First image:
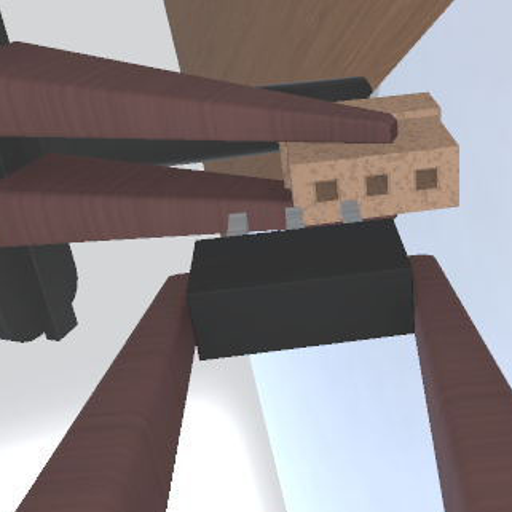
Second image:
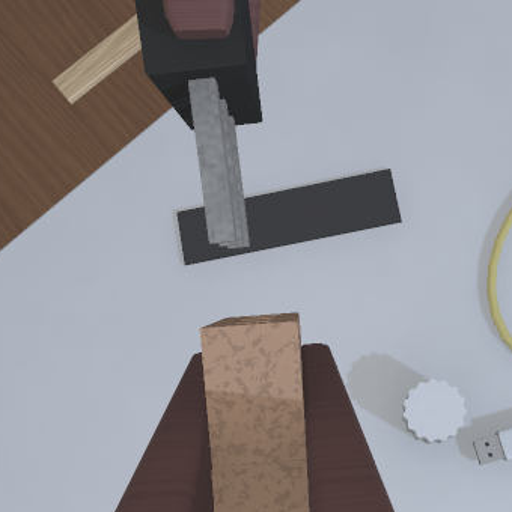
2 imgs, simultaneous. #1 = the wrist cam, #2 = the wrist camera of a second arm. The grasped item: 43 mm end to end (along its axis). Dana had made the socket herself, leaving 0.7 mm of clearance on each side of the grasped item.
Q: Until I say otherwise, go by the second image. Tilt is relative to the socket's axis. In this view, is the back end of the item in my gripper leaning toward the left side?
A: Yes
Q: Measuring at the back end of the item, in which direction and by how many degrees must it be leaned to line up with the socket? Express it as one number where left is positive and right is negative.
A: -2°
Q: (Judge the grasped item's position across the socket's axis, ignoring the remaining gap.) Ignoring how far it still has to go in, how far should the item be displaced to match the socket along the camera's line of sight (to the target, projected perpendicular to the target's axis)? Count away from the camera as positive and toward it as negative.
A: +20 mm
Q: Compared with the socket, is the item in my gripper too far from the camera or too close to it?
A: It's too close to the camera.
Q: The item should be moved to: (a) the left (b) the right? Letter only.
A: b
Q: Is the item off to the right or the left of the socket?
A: It's off to the left.
